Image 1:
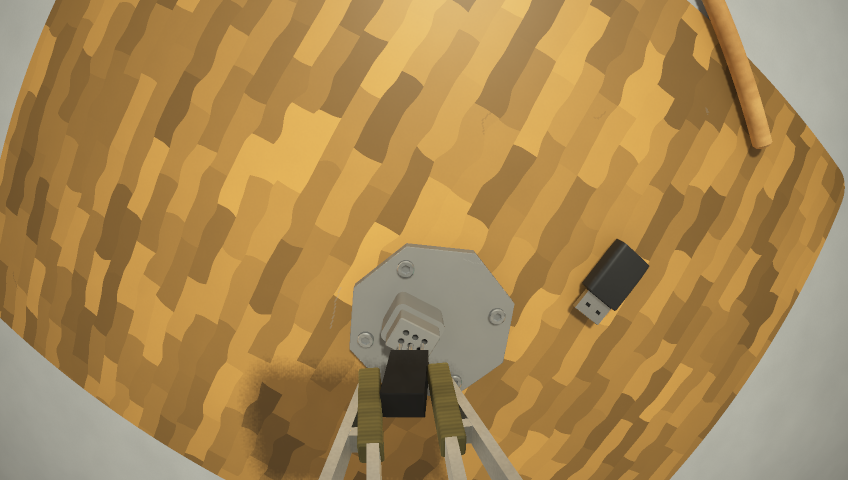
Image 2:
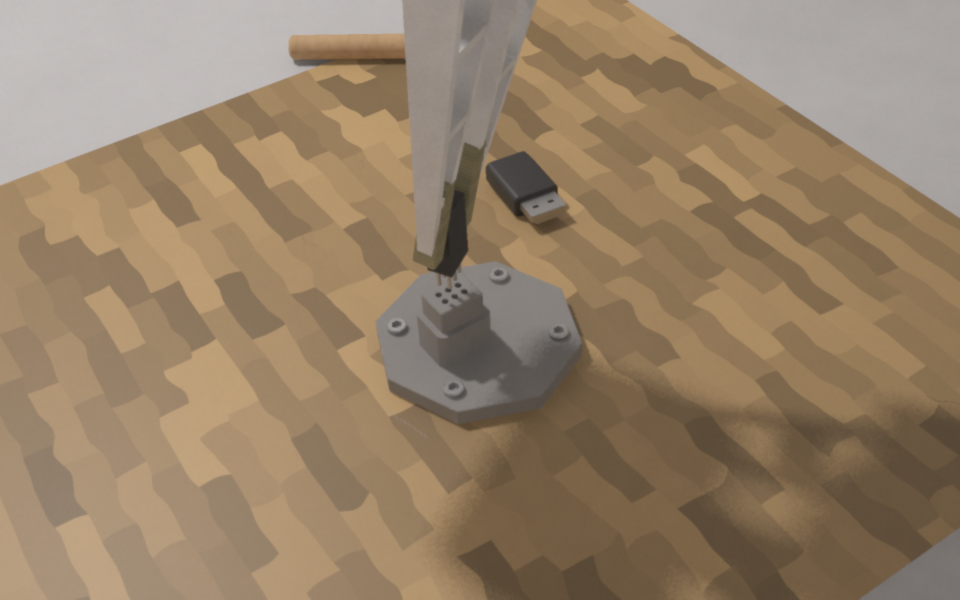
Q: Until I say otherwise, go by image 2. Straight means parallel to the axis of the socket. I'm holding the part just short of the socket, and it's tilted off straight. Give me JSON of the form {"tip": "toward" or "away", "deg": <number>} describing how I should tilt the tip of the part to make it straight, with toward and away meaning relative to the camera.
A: {"tip": "toward", "deg": 4.9}
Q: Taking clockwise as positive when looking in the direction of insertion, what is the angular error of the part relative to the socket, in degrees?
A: -31.4°
